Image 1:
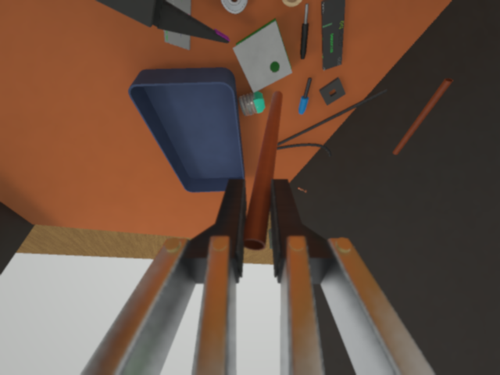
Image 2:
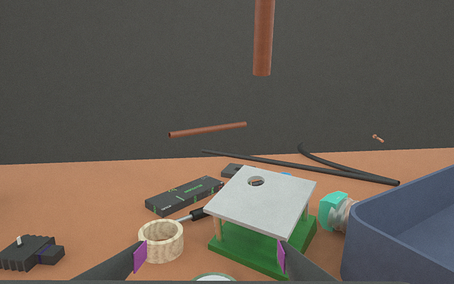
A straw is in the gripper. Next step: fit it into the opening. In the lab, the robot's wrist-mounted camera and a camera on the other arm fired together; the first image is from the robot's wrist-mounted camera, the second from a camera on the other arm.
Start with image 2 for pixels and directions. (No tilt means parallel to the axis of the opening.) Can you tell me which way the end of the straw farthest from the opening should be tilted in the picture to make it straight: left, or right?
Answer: Left

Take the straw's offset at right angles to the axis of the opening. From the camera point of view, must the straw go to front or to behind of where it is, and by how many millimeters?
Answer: To front, 9.5 mm

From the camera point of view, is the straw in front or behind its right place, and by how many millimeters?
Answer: Behind, 9.5 mm
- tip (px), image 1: (277, 96)
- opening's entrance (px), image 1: (274, 67)
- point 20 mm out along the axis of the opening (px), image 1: (274, 70)
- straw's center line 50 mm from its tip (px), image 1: (273, 120)
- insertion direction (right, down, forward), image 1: [0.06, -0.69, 0.72]
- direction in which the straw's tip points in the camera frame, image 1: [0.13, -0.73, 0.67]
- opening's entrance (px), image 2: (255, 180)
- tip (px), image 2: (261, 73)
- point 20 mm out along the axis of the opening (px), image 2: (254, 155)
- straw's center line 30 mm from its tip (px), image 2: (264, 18)
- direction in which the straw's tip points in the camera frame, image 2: [0.01, 0.87, 0.49]
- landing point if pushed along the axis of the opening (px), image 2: (266, 172)
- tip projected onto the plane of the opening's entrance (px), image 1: (276, 78)

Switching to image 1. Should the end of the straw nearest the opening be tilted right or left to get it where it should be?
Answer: left
